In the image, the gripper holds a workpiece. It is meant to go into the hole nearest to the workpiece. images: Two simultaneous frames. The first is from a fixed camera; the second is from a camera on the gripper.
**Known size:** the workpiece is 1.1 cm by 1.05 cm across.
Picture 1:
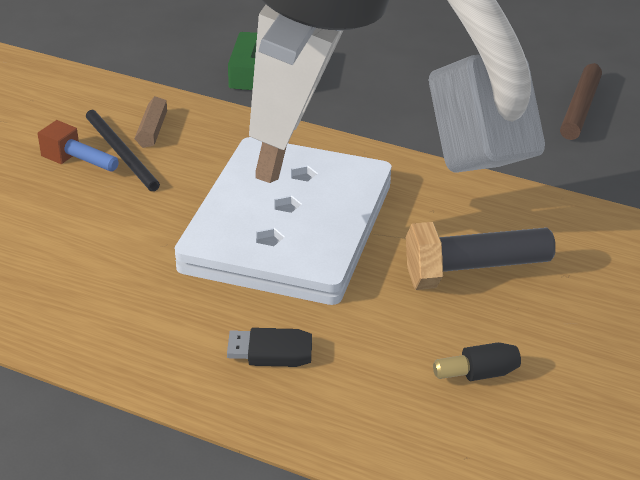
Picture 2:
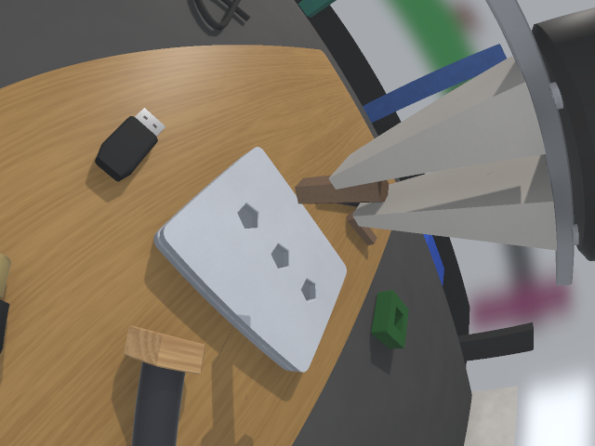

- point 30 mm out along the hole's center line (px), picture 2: (295, 196)
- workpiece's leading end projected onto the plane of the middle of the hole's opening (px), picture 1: (266, 236)
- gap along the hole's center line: 34 mm
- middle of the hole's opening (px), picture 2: (249, 216)
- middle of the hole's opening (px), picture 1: (269, 236)
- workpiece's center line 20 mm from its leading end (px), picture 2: (347, 189)
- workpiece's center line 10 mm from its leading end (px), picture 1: (270, 156)
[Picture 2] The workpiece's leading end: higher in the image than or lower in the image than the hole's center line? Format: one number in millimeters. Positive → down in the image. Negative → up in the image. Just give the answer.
0
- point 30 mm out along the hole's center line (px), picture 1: (268, 184)
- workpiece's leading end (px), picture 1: (265, 176)
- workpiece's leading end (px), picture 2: (303, 192)
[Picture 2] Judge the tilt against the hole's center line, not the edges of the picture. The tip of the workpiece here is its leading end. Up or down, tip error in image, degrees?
Up 16°
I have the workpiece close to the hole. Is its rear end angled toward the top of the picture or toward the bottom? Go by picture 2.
Bottom
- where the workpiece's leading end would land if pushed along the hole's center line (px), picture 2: (250, 215)
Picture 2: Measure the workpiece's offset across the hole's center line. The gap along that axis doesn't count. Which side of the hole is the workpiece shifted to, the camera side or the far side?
The far side, 1 mm.
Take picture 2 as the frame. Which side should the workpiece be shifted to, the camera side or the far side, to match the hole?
The camera side, 1 mm.
